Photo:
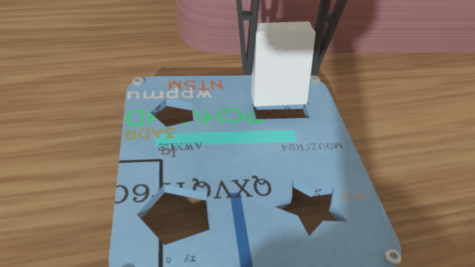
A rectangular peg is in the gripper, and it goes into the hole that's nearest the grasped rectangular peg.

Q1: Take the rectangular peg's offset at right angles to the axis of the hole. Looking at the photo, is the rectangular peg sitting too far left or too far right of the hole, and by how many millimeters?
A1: Too far left, 2 mm
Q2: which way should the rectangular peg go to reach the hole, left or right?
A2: right
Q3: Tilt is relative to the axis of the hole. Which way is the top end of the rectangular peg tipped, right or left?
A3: It's tipped left.
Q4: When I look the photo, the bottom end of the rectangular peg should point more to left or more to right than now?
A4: left
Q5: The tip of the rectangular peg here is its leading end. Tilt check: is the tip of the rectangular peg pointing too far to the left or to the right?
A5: right
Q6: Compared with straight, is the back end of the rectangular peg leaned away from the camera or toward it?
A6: Away from the camera
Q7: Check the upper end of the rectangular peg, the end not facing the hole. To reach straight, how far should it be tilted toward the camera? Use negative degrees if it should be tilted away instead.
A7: 5°
